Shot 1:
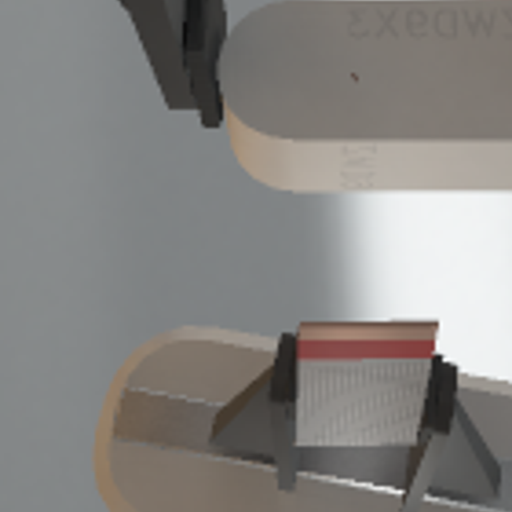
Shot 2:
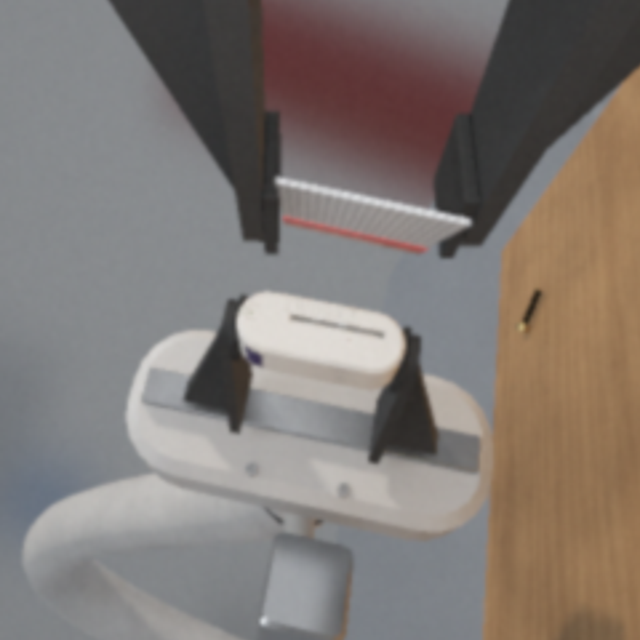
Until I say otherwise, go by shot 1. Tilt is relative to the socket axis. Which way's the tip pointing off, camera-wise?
Away from the camera.
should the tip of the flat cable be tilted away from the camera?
no
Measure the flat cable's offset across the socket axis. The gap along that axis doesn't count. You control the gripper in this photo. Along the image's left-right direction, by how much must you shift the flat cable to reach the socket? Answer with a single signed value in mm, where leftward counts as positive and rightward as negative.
+2 mm
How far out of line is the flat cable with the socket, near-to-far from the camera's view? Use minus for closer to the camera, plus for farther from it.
-9 mm
